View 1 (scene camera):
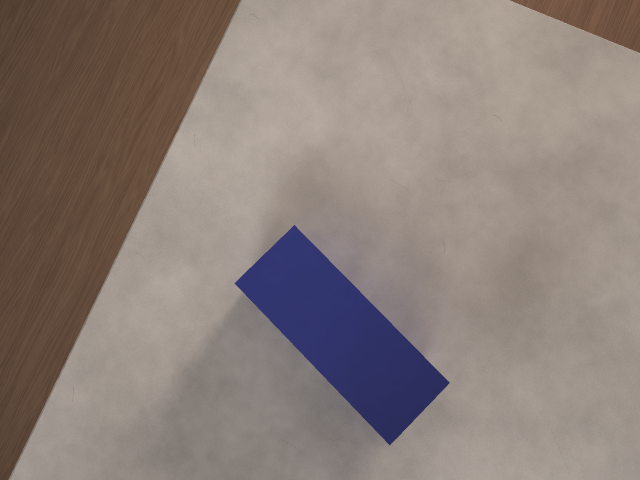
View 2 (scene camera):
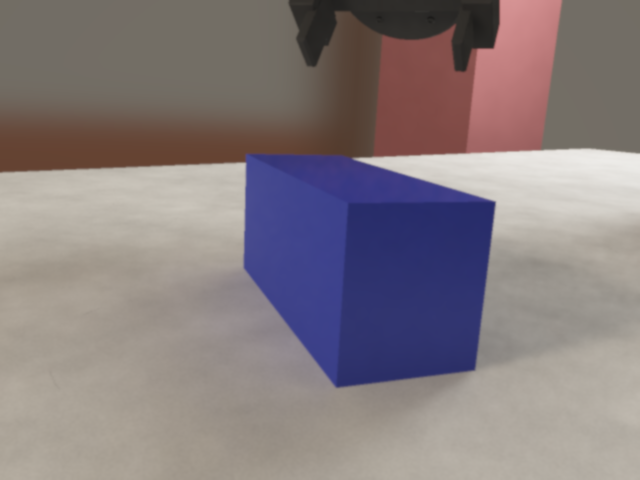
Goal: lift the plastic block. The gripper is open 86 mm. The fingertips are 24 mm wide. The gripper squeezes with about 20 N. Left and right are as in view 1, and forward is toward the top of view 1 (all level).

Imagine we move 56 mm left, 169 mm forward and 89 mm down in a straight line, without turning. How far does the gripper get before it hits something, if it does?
About 109 mm
